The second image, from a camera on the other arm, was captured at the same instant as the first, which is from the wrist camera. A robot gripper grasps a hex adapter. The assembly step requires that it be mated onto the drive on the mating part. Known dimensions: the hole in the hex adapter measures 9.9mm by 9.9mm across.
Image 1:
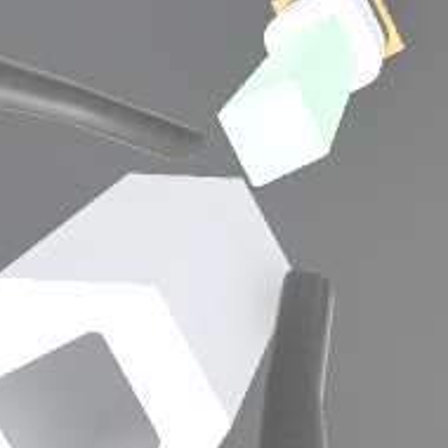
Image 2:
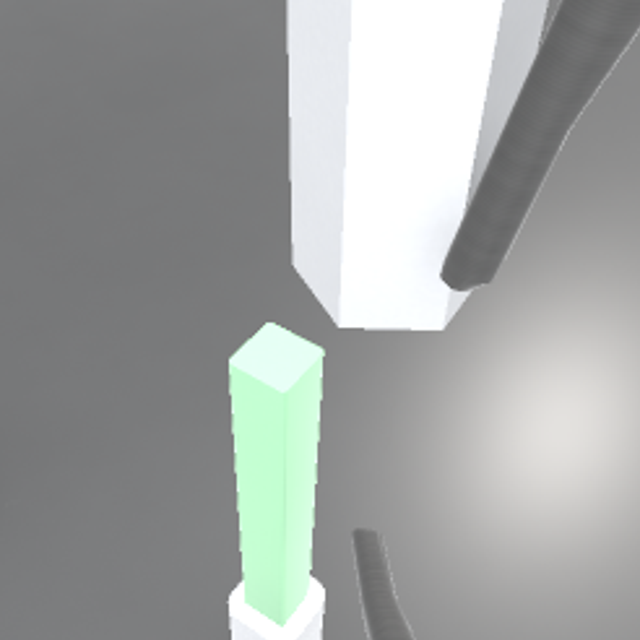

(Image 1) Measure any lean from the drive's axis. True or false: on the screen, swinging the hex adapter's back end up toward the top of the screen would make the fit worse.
True

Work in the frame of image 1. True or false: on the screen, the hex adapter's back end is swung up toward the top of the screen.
True

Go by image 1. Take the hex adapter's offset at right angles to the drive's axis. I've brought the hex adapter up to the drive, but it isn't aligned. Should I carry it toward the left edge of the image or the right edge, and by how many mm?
The right edge, 7.4 mm

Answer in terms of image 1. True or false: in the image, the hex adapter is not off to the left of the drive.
False

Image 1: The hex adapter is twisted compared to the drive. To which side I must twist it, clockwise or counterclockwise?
Clockwise

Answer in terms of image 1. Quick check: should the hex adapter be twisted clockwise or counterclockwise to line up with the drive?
clockwise

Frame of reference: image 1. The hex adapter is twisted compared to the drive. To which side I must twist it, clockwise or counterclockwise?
Clockwise

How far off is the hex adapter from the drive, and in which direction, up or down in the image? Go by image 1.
11.2 mm down
